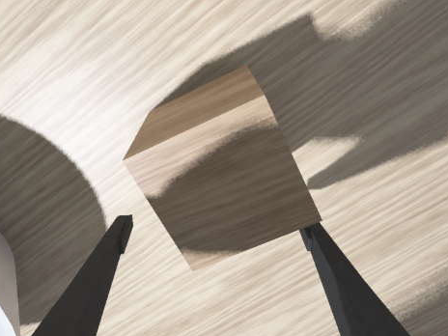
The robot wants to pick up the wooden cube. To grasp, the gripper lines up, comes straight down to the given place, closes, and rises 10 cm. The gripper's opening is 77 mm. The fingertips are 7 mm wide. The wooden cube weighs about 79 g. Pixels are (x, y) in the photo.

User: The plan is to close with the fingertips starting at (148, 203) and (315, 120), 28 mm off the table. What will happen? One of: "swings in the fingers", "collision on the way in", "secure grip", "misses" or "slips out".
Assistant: secure grip
